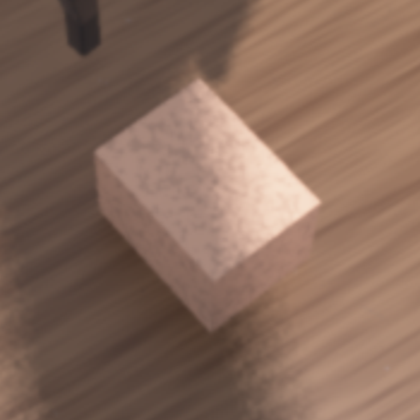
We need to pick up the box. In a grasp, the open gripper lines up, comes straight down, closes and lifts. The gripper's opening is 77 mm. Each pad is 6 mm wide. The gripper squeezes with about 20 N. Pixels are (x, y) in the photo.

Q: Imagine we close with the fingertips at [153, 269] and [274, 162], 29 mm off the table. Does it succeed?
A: Yes
